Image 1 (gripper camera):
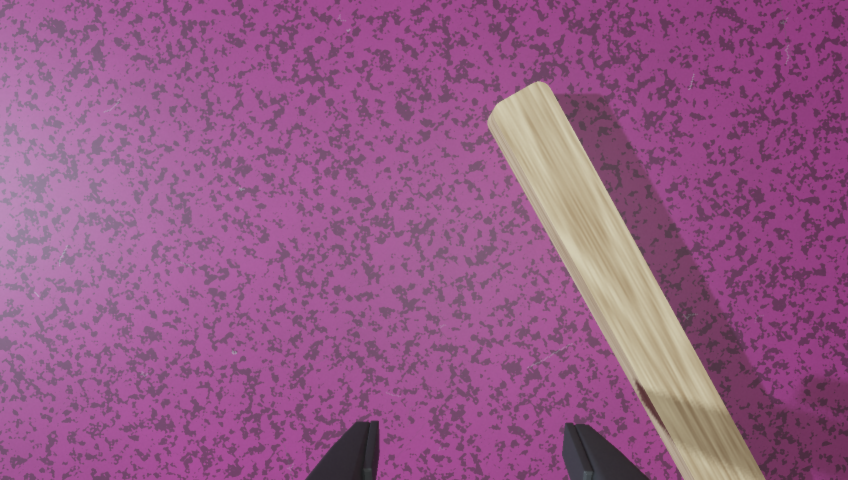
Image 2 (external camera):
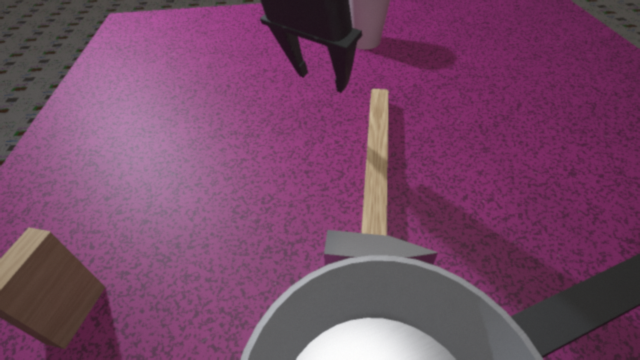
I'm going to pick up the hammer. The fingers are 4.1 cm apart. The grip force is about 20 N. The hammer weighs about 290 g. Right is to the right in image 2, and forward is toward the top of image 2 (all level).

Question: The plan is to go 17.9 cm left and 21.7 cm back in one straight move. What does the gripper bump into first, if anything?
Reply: The tall block
